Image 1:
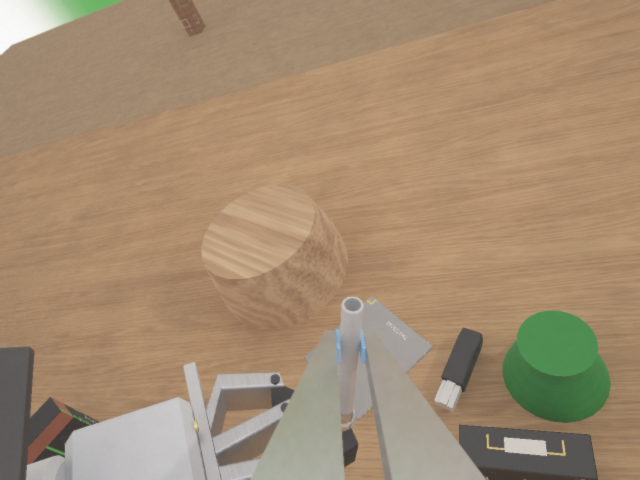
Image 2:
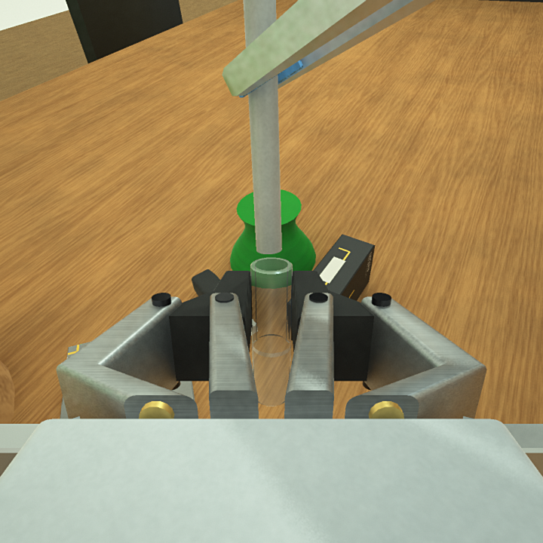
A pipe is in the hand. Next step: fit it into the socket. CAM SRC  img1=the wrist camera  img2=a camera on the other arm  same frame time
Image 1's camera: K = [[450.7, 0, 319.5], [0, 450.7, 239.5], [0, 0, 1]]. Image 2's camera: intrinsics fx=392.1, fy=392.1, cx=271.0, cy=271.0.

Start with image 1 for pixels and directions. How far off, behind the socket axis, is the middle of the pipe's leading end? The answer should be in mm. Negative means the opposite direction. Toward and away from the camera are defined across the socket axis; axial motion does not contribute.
1.3
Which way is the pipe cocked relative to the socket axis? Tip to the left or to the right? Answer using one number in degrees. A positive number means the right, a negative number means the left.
2
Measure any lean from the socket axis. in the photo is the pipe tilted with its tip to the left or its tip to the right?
right
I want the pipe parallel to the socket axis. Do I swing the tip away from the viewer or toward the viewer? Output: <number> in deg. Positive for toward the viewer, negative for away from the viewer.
-1
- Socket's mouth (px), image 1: [342, 413]
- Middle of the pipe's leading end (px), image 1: [345, 406]
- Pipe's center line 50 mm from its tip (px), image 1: [350, 337]
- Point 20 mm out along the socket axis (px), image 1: [345, 390]
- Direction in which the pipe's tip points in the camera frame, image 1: [0.00, 0.75, 0.67]
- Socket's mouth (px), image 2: [271, 264]
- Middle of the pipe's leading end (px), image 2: [269, 249]
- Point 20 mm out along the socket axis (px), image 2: [271, 195]
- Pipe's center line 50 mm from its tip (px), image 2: [261, 52]
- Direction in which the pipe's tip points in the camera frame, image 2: [0.03, 0.91, 0.41]
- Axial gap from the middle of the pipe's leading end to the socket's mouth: 4.1 mm
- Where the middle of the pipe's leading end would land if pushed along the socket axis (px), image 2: [269, 262]
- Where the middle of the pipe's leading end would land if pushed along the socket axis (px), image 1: [344, 410]
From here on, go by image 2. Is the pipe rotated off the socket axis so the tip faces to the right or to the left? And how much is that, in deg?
Right, 2 degrees
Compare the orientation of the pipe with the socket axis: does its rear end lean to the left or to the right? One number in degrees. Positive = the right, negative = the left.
-2
